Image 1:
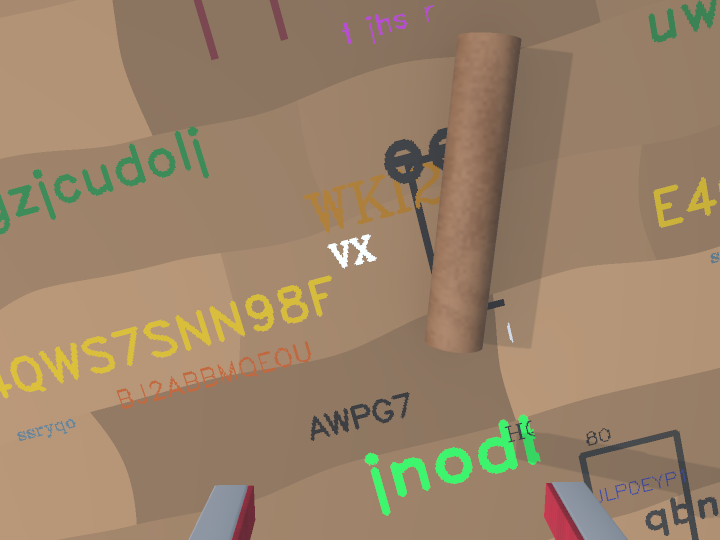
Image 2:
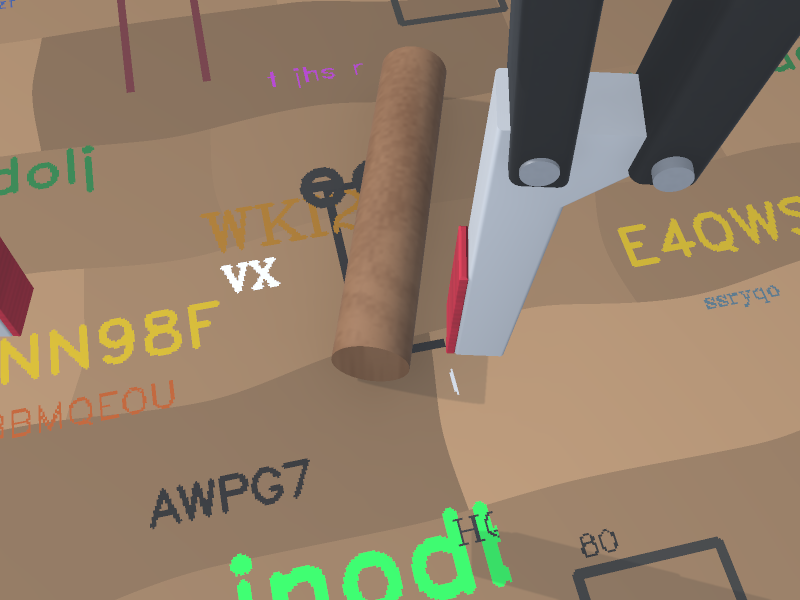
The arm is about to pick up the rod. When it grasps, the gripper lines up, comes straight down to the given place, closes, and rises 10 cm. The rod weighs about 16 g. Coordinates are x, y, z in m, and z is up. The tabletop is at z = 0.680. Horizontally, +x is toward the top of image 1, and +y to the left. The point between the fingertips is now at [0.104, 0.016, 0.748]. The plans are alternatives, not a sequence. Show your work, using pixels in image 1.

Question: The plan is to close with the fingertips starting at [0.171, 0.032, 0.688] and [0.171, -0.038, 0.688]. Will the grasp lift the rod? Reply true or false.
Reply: Open fingertips: [339, 201] and [562, 199]
Their height above the table: 0.008 m
Way in: clear.
The fingers overlap it by 0.011 m from their tips.
Width at the pads: 0.018 m
Once gripped, the pads press on it head-on.
Weight: about 16 g
Center of mass: [470, 198], 0.001 m horizontally from the middle of where it's gripped
The pads can hold that.
Answer: true

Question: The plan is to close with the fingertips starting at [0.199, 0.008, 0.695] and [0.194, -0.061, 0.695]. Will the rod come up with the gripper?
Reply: Open fingertips: [417, 107] and [652, 123]
Their height above the table: 0.015 m
Way in: clear.
The fingers overlap it by 0.004 m from their tips.
They meet a corner or a slope.
That's too steep for friction to hold.
Answer: No

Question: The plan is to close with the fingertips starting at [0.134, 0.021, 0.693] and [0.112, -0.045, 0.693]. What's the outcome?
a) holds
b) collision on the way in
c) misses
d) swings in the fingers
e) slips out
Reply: Open fingertips: [372, 320] and [577, 385]
Their height above the table: 0.013 m
Way in: clear.
The fingers overlap it by 0.005 m from their tips.
They meet a corner or a slope.
That's too steep for friction to hold.
Answer: e

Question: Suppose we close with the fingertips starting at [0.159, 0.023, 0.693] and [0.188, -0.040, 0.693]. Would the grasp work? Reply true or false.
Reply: Open fingertips: [365, 239] and [577, 143]
Their height above the table: 0.013 m
Way in: clear.
The fingers overlap it by 0.006 m from their tips.
They meet a corner or a slope.
That's too steep for friction to hold.
Answer: false

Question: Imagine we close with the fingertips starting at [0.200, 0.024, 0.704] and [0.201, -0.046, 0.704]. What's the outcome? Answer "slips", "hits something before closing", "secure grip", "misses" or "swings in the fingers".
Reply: Open fingertips: [363, 101] and [613, 95]
Their height above the table: 0.024 m
Way in: clear.
Between the pads: nothing. They close 0.006 m short of it.
Answer: misses
